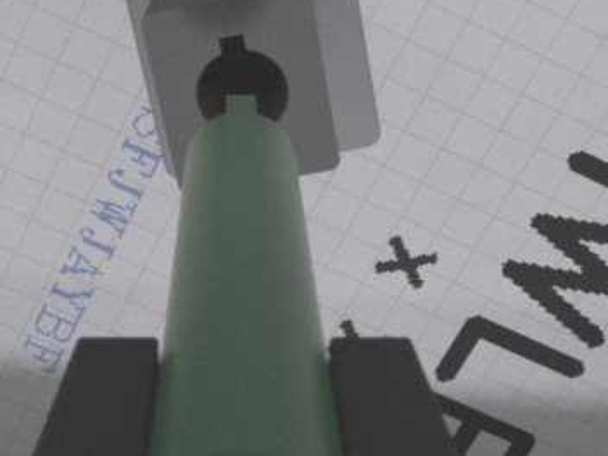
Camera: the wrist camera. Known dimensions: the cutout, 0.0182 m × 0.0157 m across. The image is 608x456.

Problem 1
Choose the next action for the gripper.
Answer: Twist the grasped insert 11.0° counterclockwise, as seen from its tail end. Then slide it straight in.
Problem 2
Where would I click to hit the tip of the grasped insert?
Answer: x=240, y=163
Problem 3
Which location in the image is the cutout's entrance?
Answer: x=242, y=93
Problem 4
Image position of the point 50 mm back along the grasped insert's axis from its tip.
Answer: x=244, y=397
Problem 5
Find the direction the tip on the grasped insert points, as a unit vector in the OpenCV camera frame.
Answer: [0.00, -0.23, 0.97]
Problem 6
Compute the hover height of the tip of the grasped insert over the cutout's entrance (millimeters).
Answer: 27.2 mm
